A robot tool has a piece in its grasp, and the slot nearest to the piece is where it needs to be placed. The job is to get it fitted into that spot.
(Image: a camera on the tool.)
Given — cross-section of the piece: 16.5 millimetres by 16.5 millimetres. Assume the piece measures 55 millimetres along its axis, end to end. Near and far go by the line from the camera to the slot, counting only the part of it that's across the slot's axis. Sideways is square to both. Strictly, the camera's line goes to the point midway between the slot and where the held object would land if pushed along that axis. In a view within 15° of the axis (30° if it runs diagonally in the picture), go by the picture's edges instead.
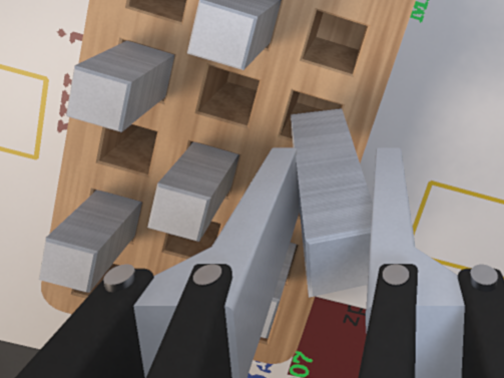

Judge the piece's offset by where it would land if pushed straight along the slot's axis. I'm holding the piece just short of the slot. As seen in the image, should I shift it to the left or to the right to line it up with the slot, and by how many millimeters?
To the left, 3.4 mm
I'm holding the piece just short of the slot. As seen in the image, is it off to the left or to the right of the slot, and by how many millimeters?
To the right, 3.4 mm
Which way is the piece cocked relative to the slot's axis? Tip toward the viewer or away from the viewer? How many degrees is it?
0.0°
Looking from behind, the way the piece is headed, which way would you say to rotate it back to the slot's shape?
Clockwise.
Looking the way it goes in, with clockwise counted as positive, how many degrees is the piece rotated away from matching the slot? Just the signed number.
-17.9
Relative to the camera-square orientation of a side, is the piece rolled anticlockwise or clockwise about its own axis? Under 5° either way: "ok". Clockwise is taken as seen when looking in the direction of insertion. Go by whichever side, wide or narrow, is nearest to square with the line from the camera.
clockwise
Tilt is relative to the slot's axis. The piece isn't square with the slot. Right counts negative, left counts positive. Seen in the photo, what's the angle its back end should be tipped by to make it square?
16.0°
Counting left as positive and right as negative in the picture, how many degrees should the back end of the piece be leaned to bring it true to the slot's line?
16.0°
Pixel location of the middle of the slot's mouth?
[310, 121]
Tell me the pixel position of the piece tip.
[317, 132]
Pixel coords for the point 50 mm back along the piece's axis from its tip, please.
[341, 246]
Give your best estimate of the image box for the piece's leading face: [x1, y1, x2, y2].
[293, 110, 340, 154]
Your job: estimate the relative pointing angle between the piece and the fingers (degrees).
16.0°
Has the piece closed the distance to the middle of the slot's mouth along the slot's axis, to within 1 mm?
no
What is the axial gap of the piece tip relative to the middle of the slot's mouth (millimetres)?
8.7 mm
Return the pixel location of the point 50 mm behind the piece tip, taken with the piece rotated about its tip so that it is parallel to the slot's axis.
[282, 234]
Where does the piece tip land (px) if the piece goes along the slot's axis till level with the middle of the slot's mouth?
[321, 120]
